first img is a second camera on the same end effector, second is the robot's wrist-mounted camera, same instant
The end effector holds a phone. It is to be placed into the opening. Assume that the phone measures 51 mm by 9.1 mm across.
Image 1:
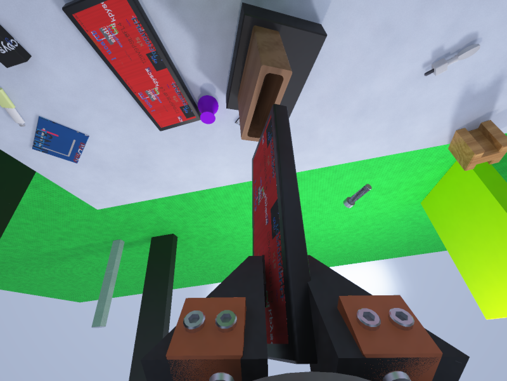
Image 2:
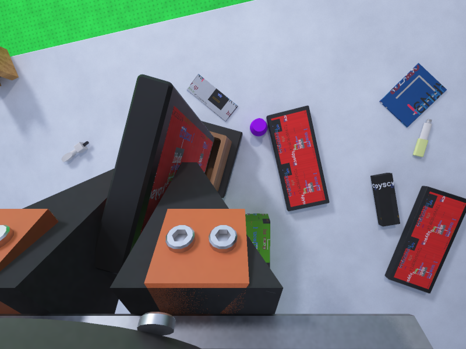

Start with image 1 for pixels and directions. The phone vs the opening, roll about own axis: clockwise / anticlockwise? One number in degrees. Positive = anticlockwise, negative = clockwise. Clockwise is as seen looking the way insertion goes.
0
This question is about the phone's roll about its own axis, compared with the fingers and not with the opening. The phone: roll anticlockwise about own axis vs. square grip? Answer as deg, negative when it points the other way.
-16
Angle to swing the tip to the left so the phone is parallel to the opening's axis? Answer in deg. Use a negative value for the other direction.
+5
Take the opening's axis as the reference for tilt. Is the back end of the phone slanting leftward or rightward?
It slants leftward.
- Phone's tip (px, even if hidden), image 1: (267, 136)
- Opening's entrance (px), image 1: (263, 109)
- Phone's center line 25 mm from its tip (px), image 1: (269, 165)
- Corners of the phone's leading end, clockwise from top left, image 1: (274, 104), (286, 106), (262, 160), (252, 158)
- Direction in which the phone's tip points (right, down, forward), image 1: [-0.01, -0.84, 0.55]
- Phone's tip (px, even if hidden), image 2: (201, 166)
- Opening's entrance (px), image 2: (207, 165)
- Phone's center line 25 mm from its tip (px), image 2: (195, 167)
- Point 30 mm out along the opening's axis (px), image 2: (199, 166)
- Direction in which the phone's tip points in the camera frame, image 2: [0.00, -0.06, 1.00]
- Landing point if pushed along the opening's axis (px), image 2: (207, 165)
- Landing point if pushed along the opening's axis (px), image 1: (262, 110)
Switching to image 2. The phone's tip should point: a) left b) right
b
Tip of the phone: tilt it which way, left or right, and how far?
5° to the right
